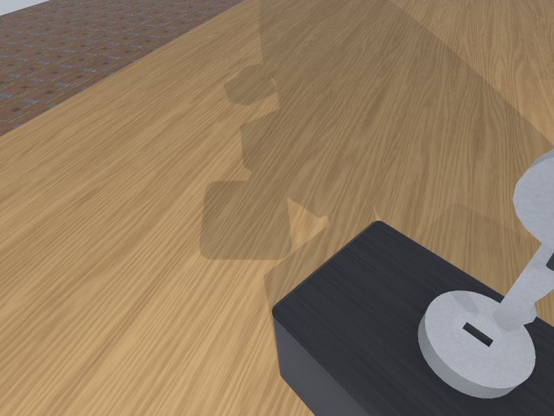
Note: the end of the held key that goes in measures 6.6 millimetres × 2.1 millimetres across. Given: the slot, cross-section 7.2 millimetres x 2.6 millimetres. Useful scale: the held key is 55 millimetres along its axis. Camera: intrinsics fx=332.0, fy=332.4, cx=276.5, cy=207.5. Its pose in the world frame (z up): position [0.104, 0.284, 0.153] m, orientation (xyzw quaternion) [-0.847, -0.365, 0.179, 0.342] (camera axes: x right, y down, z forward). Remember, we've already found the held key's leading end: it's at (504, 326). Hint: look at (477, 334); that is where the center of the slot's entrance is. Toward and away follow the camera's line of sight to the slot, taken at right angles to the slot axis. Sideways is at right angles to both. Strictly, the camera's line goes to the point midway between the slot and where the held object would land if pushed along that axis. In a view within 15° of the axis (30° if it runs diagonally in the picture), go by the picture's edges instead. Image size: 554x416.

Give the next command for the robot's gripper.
Swing the held key's top 9° farther from the camera, pivoting on its leading end. Move the held key 3 mm left. Then guide it straight in.

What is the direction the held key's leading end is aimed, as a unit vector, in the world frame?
[0.04, 0.15, -0.99]

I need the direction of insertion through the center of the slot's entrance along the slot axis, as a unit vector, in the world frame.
[0.00, 0.00, -1.00]
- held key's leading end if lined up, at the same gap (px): (491, 317)
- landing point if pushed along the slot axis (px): (489, 342)
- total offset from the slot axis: 3 mm
